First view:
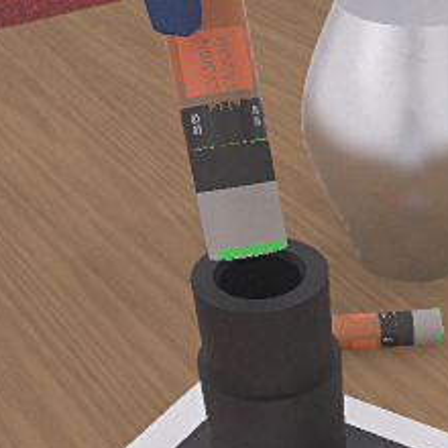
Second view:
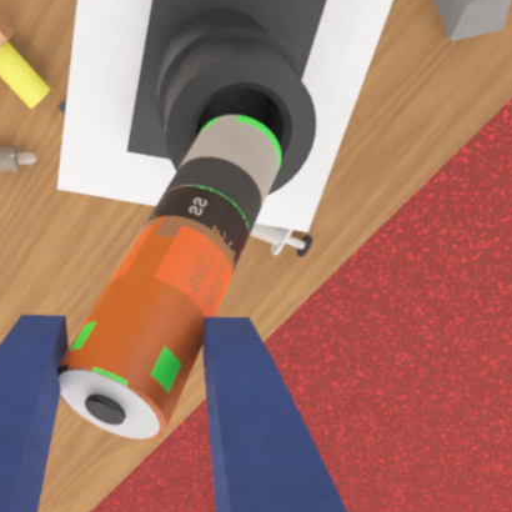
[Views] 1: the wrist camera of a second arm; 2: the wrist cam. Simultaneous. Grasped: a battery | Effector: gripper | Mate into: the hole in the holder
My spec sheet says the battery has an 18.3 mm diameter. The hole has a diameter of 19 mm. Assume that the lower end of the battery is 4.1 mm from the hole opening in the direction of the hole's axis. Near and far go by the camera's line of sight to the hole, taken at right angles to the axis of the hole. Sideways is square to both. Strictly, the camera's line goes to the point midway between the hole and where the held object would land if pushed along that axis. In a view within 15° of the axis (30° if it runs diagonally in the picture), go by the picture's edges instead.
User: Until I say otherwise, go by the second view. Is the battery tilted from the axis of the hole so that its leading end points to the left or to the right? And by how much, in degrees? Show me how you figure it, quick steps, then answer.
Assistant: Leading end at (238, 152)
50 mm back along its center line: (147, 328)
If it were straight, that would be at (279, 273)
The difference has a component of 149.9 px to the left
At about 6.65 px/mm, that's 149.9 / 6.65 = 22.5 mm
Its tail end leans asin(22.5 / 50) = 27° that way, so its leading end points to the right
Answer: 27 degrees right

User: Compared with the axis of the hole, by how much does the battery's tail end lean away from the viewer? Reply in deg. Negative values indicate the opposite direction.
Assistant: 7

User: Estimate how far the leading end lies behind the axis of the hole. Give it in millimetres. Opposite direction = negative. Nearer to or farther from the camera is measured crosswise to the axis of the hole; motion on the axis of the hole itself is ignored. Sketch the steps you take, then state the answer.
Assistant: The second view: leading end at (238, 152), hole at (240, 134)
The first view: leading end at (249, 253), hole at (259, 272)
Let g be the gap along the axis, d the offset away from the second view's camera, and s the offset to the right in the second view
s ≈ -1.6 mm
In the second view it looks 3.3 mm out along the axis: 0.33 g + 0.95 d + 0.02 s = 3.3
In the first view it looks 4.4 mm out along the axis: 0.84 g + 0.05 d - 0.54 s = 4.4
Solving: g = 4.1 mm, d = 2.1 mm
Answer: 2.1

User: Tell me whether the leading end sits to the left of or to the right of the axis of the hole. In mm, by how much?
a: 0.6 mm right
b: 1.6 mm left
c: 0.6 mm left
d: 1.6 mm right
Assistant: b

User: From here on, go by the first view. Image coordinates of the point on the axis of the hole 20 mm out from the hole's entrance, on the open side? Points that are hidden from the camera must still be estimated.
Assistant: (250, 194)

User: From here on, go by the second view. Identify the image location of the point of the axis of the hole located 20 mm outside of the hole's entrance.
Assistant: (252, 167)

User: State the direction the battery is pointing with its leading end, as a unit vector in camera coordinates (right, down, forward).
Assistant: [0.41, -0.69, 0.59]

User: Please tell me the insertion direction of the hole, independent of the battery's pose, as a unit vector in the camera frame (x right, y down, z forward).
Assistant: [0.05, -0.52, 0.85]

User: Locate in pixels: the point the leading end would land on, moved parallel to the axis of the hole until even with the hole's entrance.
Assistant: (236, 146)

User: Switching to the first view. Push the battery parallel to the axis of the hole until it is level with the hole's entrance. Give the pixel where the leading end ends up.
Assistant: (251, 269)
